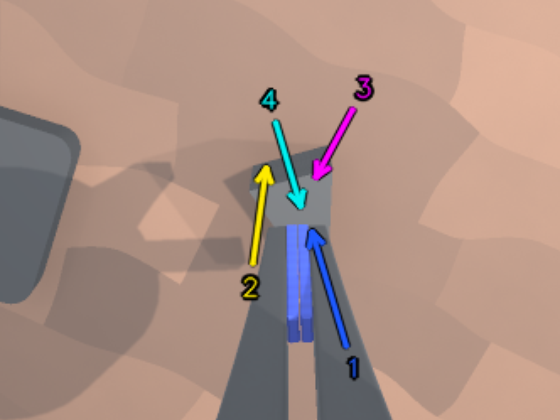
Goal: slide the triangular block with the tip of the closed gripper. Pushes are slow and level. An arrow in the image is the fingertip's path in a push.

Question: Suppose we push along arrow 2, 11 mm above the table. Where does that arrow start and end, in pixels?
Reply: From [252, 263] to [266, 168]

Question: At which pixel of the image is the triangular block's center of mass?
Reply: [302, 206]

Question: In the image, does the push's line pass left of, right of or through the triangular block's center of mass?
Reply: Left of it

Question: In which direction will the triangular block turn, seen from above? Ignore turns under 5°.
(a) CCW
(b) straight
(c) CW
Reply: c
